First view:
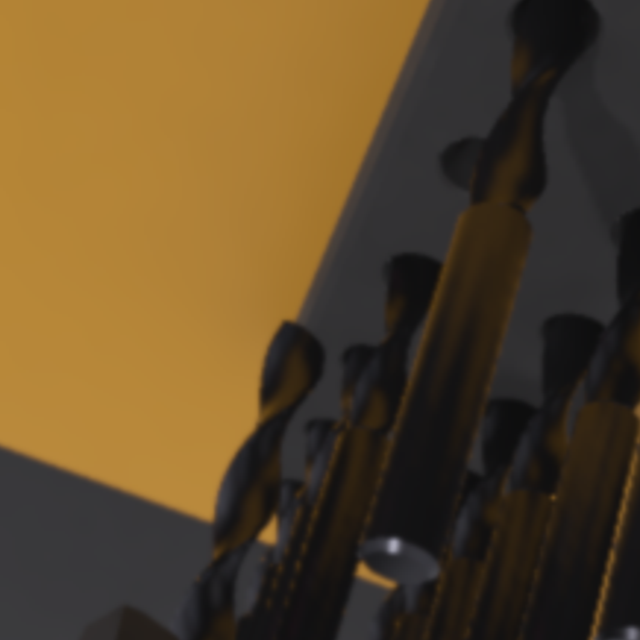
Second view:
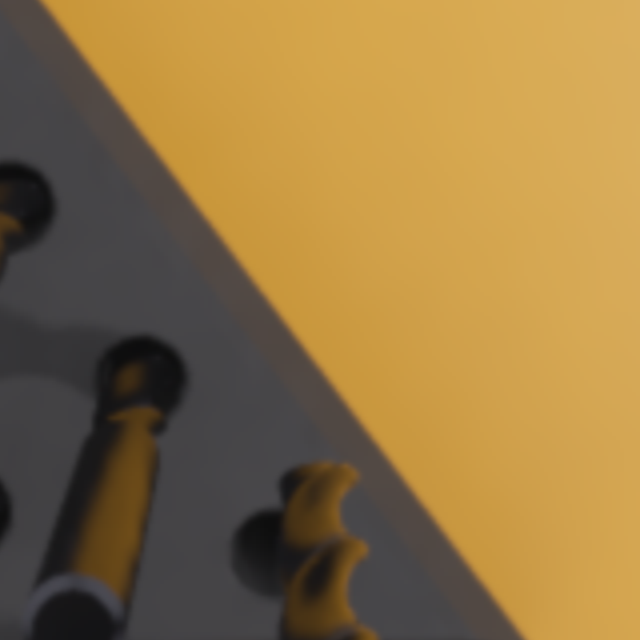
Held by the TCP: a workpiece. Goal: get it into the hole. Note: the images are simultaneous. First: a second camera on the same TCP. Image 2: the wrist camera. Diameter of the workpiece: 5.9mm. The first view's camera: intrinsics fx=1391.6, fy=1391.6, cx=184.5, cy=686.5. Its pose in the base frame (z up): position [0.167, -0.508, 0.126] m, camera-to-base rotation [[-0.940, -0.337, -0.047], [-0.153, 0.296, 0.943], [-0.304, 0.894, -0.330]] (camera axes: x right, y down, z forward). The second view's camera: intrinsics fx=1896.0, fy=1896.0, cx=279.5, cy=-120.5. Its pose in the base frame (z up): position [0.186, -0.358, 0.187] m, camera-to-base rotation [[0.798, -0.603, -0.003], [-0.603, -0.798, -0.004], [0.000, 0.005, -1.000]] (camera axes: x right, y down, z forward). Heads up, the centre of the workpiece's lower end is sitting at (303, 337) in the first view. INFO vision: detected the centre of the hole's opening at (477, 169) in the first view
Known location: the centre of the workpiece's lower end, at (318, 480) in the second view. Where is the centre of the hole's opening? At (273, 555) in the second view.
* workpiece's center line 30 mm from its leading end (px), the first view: (209, 613)
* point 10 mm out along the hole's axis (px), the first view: (452, 252)
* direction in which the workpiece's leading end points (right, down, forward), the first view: [0.30, -0.89, 0.33]
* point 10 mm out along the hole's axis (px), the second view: (272, 601)
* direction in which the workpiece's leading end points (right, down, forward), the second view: [0.00, 0.00, 1.00]
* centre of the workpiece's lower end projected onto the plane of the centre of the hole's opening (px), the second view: (313, 406)
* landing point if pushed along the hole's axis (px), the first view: (355, 183)

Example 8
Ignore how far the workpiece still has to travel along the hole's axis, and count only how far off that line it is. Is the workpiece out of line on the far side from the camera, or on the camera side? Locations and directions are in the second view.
On the camera side, 12.2 mm.

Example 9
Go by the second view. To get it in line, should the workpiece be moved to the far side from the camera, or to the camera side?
To the far side from the camera, 12.2 mm.
